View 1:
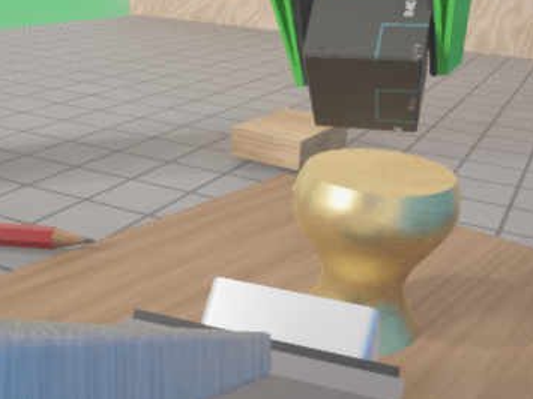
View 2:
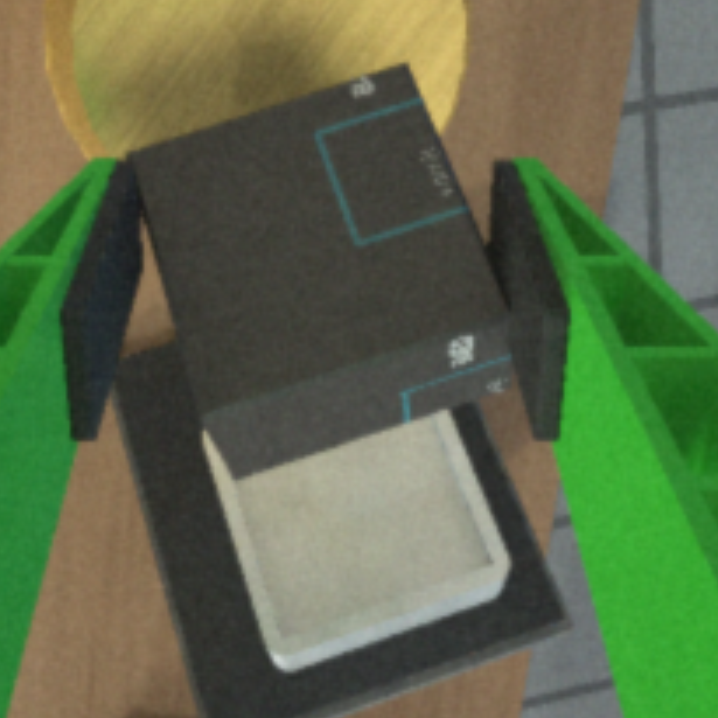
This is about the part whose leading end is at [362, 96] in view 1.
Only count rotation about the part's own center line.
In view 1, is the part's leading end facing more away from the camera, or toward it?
Toward

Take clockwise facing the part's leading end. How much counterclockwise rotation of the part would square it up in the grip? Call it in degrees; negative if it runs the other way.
18

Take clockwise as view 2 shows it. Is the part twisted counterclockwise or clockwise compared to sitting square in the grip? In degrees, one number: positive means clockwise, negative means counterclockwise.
-18

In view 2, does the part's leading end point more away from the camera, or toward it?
Away

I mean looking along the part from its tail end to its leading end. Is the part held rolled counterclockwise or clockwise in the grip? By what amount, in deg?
Counterclockwise, 18°
